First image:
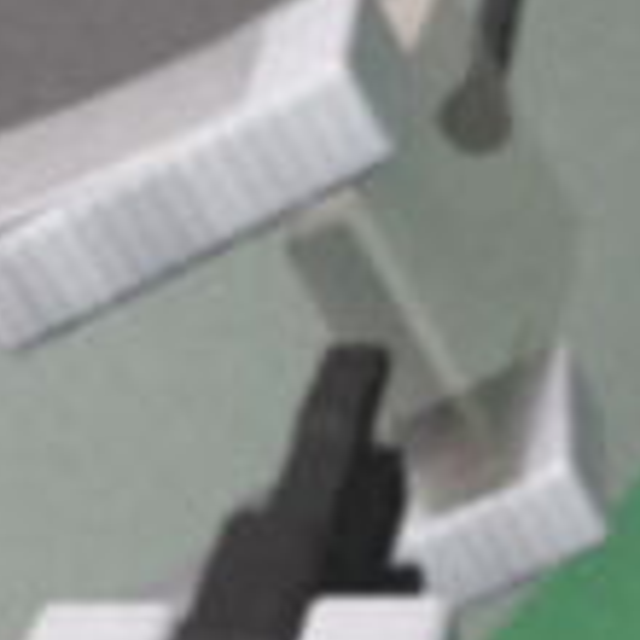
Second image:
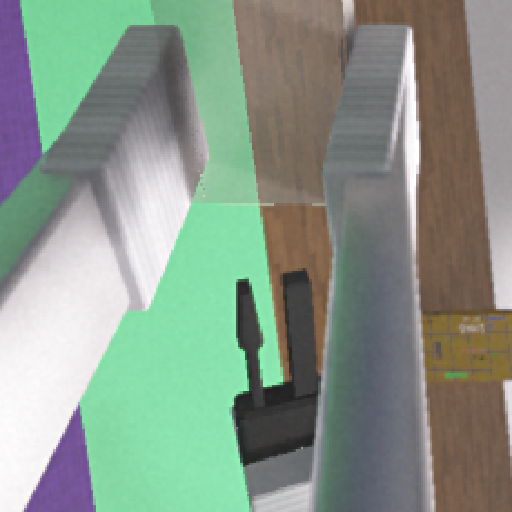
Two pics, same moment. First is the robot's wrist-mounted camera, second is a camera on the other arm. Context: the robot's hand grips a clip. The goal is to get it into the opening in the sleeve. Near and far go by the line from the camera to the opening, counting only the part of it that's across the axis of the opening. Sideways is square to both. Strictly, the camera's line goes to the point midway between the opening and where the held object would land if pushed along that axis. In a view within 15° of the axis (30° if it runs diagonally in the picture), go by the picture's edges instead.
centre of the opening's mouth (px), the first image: (391, 363)
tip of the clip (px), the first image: (377, 470)
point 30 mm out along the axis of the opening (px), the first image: (325, 554)
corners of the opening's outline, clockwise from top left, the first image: (278, 246), (345, 214), (497, 474), (433, 501)
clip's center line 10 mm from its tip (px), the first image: (354, 543)
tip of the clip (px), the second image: (296, 276)
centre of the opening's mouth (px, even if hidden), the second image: (279, 190)
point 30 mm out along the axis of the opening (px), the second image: (298, 329)
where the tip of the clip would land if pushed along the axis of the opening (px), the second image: (283, 182)
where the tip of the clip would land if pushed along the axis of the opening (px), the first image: (416, 350)
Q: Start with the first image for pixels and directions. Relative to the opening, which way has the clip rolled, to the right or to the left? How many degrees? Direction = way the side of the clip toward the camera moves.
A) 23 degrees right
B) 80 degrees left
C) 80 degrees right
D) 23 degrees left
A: A
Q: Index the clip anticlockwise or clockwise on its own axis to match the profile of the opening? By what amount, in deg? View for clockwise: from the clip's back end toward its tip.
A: 23 degrees anticlockwise
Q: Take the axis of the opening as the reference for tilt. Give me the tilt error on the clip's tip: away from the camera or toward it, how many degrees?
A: Toward the camera, 2°
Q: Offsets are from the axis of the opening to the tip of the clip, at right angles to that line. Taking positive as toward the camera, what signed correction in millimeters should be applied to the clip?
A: -2 mm
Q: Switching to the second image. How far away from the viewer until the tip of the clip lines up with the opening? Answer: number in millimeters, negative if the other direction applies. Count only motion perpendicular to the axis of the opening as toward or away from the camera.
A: -2
